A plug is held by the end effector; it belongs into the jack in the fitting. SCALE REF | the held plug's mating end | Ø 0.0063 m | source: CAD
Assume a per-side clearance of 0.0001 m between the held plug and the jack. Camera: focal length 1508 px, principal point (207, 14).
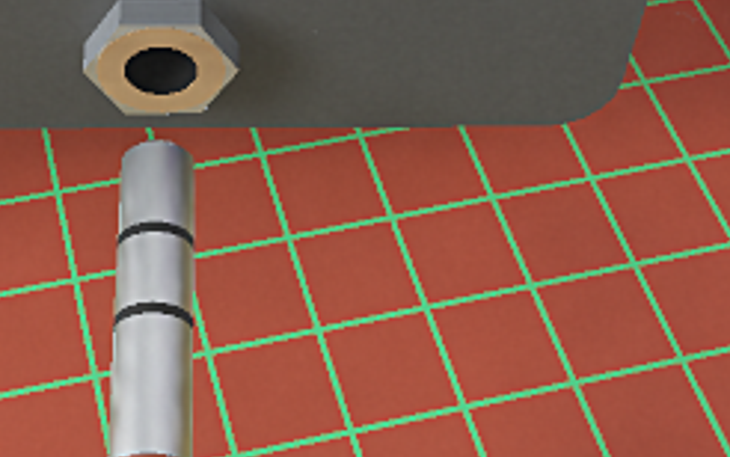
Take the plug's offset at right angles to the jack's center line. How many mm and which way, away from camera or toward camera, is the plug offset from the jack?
2.6 mm away from the camera.
